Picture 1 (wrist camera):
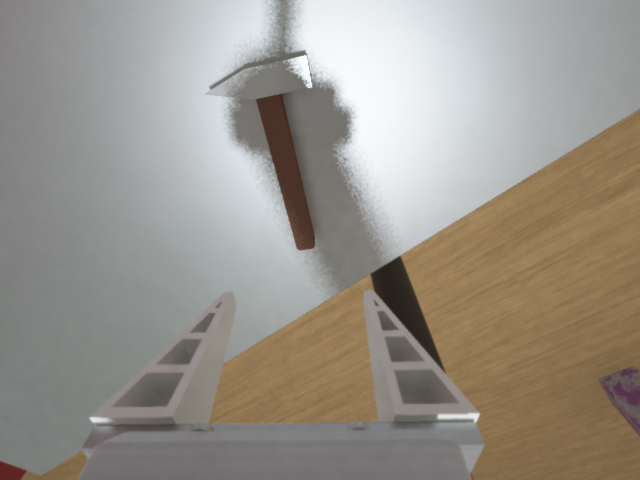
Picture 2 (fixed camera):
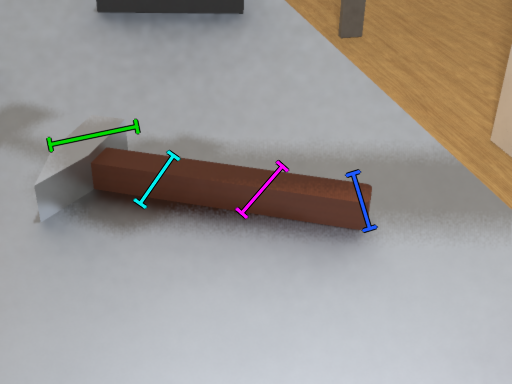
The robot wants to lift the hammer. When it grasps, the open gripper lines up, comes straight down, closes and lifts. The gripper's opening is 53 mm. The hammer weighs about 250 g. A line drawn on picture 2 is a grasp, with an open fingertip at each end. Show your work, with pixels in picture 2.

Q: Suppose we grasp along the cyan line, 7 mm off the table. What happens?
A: Open fingertips: [140, 203] and [173, 155]
Way in: clear.
The fingers overlap it by 9 mm from their tips.
Width at the pads: 18 mm
Once gripped, the pads press on it head-on.
Weight: about 250 g
Center of mass: [98, 161], 35 mm horizontally from the middle of where it's gripped
The pads can hold that.
Answer: It's held firmly, and lifts cleanly.
